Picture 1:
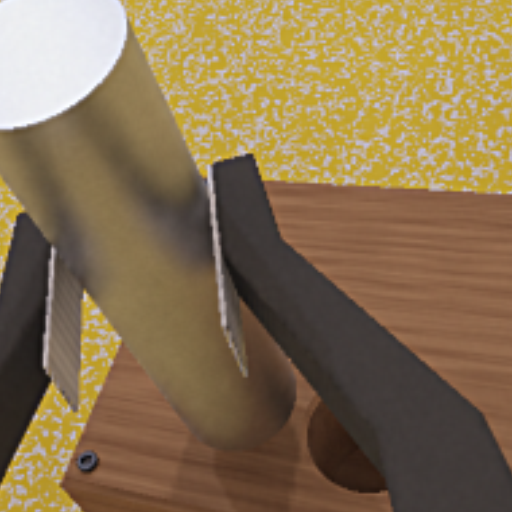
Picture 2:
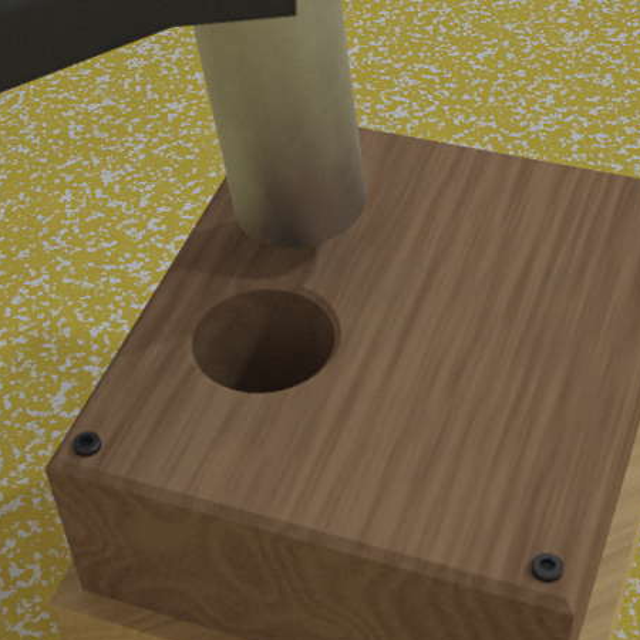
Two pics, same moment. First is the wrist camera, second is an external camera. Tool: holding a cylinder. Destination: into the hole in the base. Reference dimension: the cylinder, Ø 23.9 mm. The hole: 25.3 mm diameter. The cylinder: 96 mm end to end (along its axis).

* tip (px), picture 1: (237, 394)
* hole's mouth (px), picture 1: (369, 430)
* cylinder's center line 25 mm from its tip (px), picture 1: (201, 334)
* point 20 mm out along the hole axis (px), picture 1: (352, 377)
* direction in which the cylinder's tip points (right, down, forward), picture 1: [0.30, 0.55, 0.78]
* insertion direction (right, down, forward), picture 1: [0.29, 0.62, 0.73]
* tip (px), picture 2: (300, 202)
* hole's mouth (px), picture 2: (262, 335)
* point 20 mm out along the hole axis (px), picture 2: (253, 250)
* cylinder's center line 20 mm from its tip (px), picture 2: (284, 111)
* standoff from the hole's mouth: 9.4 mm
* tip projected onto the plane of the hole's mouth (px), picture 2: (303, 241)
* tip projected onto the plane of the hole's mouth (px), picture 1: (249, 417)
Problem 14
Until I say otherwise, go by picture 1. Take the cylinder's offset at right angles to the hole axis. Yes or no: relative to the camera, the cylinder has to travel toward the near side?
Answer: Yes
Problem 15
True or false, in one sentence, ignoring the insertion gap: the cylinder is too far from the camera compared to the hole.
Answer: True, it is too far from the camera.
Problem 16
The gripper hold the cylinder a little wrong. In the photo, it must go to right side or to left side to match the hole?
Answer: Right side
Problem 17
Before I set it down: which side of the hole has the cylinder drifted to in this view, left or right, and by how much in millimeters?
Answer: Left, 21.2 millimeters
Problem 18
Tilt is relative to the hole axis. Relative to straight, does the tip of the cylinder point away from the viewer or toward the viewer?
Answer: away
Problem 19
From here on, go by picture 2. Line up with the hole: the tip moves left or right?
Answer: left
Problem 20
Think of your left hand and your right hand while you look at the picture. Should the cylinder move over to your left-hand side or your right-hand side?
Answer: It should move over to the left-hand side.
